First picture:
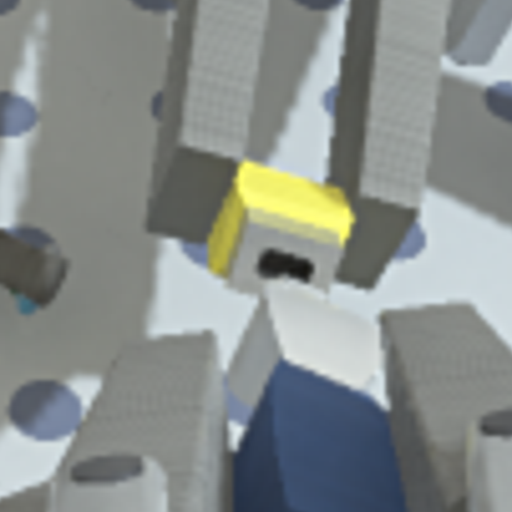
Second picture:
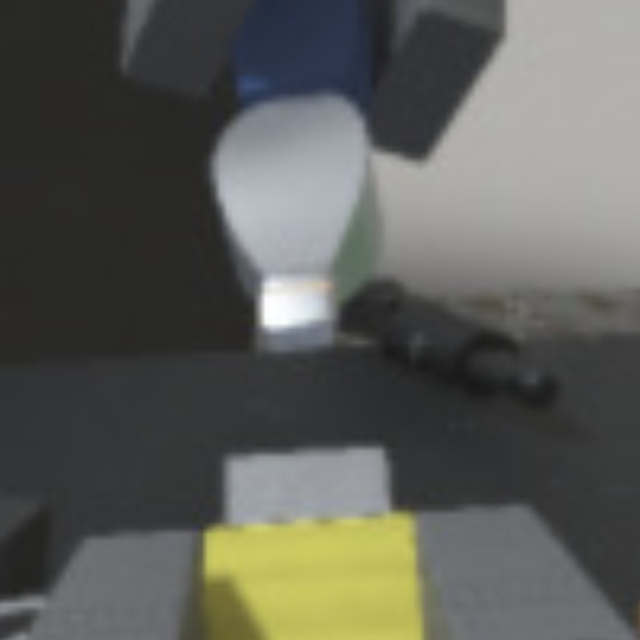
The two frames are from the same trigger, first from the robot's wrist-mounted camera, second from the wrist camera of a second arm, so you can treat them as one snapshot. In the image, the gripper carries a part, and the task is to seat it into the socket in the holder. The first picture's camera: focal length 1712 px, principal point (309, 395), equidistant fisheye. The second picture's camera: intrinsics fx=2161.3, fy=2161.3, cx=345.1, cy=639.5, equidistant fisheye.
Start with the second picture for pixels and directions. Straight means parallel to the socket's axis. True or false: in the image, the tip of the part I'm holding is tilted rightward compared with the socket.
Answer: False
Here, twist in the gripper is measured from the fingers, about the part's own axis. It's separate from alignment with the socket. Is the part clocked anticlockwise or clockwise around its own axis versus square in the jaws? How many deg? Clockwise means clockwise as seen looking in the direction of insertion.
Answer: 31° clockwise
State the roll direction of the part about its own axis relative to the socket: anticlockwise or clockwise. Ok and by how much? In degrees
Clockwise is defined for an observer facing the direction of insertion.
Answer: 7° clockwise
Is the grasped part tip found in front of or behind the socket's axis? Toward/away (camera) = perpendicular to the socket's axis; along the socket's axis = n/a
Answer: in front
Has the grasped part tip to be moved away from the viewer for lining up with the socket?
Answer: yes
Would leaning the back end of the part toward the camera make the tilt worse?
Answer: No
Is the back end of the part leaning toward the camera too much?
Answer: No
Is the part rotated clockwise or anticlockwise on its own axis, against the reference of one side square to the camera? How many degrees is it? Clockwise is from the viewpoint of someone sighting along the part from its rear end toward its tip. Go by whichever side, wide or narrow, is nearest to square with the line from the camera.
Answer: Can't tell exactly from this view: probably between 32° clockwise and 3° clockwise. I'd look again from closer, or from another side.
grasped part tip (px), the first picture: (300, 294)
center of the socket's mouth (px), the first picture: (285, 268)
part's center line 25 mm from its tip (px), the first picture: (308, 384)
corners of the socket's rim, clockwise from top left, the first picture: (262, 245), (317, 261), (307, 291), (253, 275)
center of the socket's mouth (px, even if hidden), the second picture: (308, 492)
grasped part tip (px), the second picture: (300, 336)
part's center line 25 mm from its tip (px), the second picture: (300, 153)
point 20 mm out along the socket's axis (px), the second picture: (299, 316)
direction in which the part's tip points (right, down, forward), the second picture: [0.01, 0.76, -0.65]
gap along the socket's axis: 15.3 mm
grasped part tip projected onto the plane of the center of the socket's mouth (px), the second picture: (307, 473)
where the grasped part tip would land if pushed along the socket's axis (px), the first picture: (290, 252)
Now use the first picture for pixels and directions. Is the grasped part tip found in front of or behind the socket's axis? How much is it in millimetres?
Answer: 1.9 mm in front
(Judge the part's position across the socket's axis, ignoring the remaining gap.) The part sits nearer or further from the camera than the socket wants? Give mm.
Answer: Nearer, 1.9 mm.
